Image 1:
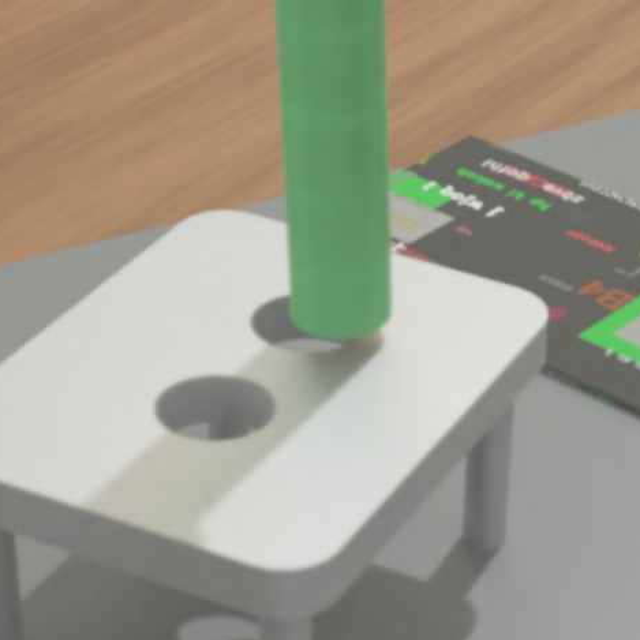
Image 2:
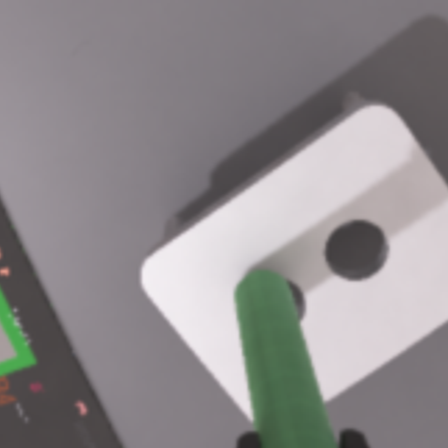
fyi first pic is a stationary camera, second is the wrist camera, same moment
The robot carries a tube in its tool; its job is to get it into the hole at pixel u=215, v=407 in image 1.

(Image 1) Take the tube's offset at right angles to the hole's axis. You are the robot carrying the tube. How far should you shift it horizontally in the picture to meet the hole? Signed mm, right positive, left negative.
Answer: -12.8 mm

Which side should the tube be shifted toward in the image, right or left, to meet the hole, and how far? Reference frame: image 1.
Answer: Left, 12.8 mm

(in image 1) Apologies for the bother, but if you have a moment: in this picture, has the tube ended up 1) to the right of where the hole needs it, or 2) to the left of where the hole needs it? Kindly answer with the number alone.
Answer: 1

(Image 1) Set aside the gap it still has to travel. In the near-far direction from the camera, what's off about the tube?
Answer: It's too far from the camera.

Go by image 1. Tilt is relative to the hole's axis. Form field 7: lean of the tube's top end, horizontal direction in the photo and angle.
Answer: Left, 2.5°
